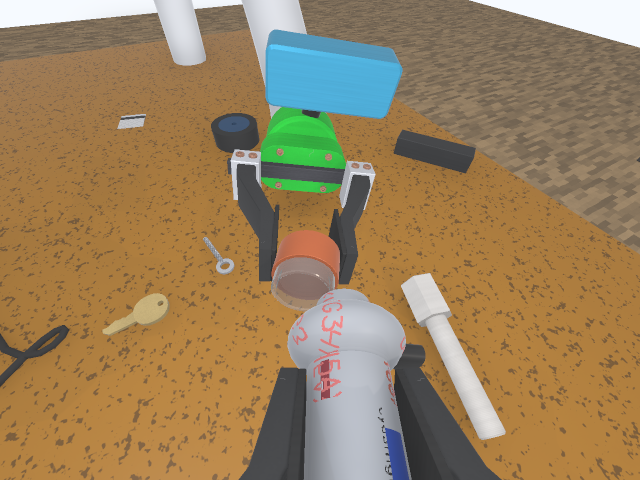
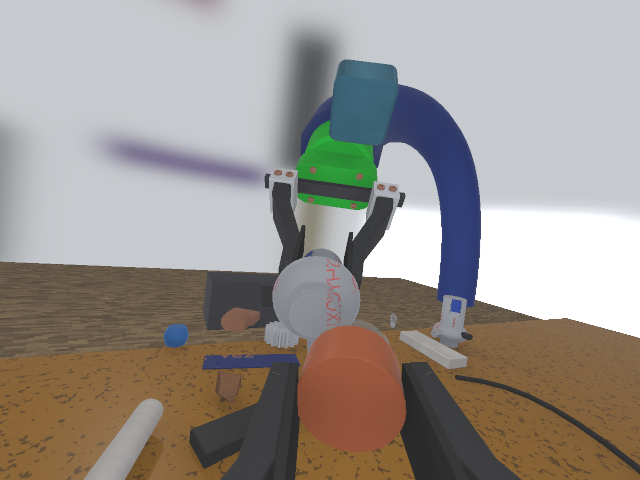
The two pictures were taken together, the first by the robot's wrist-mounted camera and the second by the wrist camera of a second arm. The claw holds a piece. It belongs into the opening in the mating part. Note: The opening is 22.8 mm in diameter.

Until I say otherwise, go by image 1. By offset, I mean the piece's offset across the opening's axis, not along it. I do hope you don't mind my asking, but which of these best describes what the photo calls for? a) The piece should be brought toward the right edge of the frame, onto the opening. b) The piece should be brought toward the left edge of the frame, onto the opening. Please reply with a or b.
b
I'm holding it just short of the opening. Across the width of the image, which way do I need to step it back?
To the left.
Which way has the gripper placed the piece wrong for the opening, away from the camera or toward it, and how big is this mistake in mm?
Toward the camera, 7.3 mm.
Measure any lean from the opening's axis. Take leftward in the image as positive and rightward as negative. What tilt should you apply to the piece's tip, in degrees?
-6°
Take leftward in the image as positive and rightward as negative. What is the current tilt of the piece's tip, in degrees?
6°
